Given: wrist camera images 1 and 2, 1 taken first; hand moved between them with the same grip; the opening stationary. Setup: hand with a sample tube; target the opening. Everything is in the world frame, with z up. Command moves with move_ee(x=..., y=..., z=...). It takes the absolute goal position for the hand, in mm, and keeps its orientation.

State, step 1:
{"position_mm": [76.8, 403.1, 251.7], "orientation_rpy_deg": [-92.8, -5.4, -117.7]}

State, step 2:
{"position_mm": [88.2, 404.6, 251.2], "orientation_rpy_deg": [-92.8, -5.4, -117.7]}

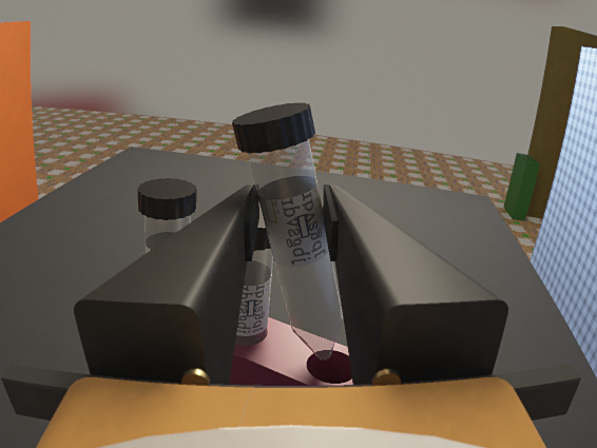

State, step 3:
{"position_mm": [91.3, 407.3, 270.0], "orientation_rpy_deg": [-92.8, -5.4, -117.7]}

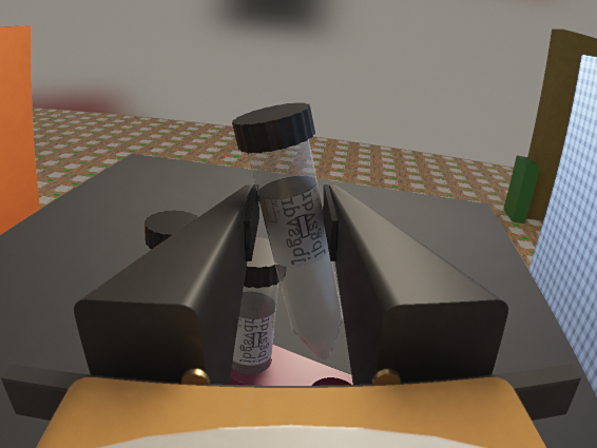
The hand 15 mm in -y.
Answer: move_ee(x=91.3, y=392.3, z=270.0)
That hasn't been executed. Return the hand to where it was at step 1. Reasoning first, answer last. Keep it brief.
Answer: Now at [91.3, 407.3, 270.0]
Move by [-14.5, -4.2, -18.3]
x: 91.3 - 14.5 = 76.8
y: 407.3 - 4.2 = 403.1
z: 270.0 - 18.3 = 251.7
Answer: move_ee(x=76.8, y=403.1, z=251.7)
